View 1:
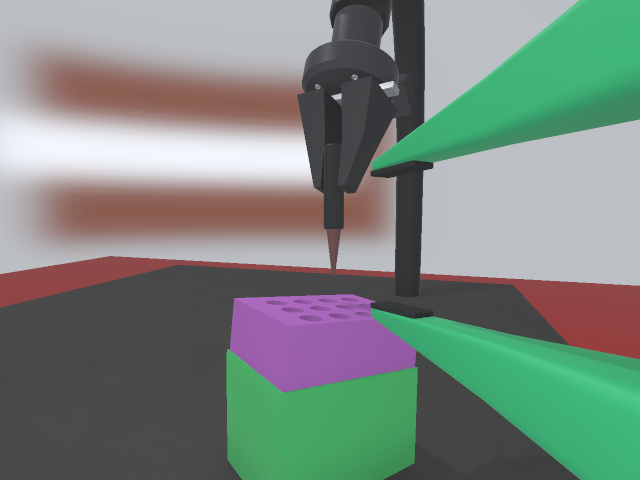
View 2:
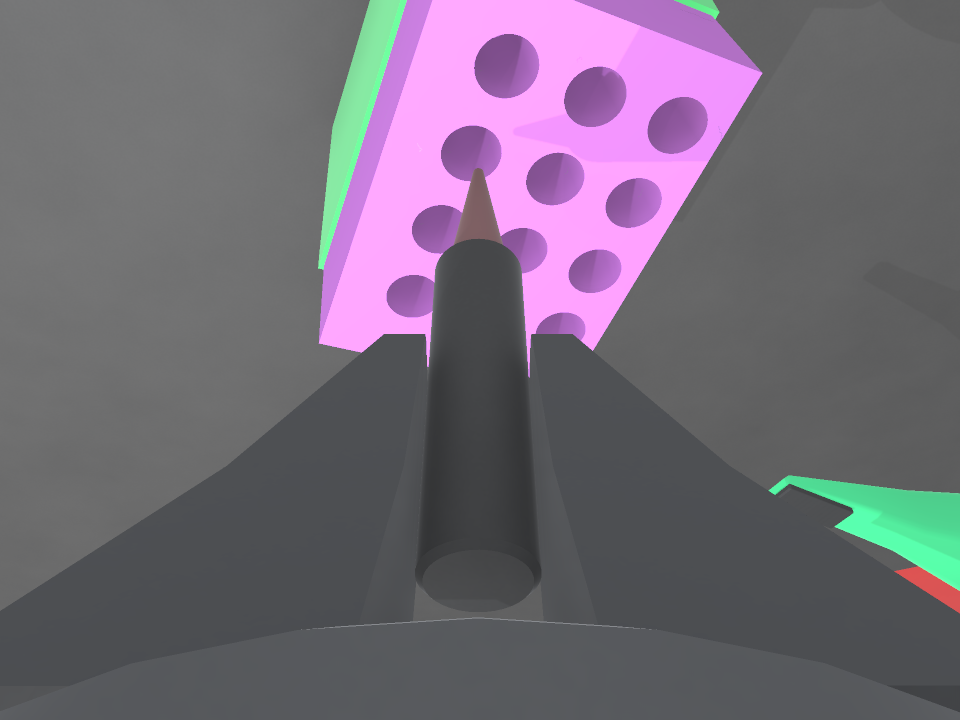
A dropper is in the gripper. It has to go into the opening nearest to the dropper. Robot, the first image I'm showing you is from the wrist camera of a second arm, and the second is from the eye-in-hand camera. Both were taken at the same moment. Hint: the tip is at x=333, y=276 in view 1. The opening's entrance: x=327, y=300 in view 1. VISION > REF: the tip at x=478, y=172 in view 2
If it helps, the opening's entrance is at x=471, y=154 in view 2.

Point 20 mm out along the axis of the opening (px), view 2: x=480, y=197
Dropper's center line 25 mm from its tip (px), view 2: x=478, y=237
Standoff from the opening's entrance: 19 mm
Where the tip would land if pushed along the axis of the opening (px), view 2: x=470, y=133
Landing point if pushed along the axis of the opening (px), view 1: x=331, y=299
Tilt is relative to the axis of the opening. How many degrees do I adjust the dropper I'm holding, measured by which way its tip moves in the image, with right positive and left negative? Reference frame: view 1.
-5°
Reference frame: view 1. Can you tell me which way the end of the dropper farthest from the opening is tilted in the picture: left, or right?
Left
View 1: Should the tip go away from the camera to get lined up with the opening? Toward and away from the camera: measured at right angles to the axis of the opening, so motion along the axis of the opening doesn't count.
No
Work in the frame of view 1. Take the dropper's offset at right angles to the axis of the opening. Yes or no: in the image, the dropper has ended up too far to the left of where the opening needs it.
No
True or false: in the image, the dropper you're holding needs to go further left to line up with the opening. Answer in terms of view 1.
True
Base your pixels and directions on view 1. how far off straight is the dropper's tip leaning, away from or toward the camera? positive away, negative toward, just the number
-3°
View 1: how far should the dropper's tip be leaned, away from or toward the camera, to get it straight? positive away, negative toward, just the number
+3°
